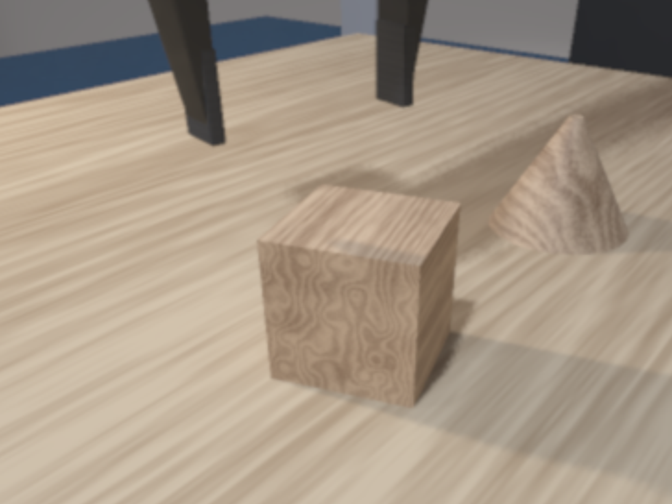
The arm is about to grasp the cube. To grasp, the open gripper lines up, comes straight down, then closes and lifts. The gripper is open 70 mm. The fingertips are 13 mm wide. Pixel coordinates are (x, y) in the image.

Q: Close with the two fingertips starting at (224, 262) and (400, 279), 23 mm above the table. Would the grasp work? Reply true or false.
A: false
